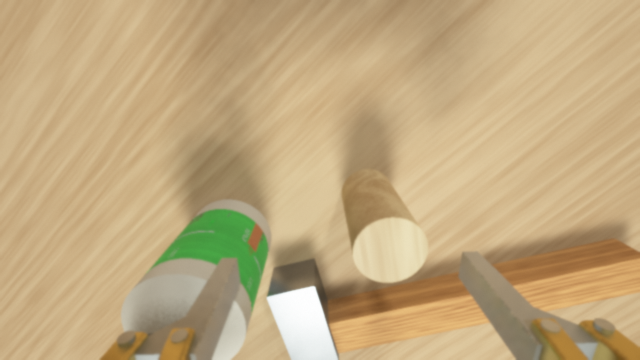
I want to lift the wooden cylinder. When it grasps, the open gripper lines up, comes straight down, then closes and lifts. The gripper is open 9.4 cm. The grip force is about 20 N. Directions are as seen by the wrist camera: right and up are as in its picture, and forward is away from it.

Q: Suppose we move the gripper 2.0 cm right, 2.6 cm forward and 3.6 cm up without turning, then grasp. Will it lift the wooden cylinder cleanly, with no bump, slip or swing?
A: No.

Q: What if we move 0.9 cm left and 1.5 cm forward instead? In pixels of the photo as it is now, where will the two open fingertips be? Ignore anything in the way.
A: (227, 261) and (425, 255)
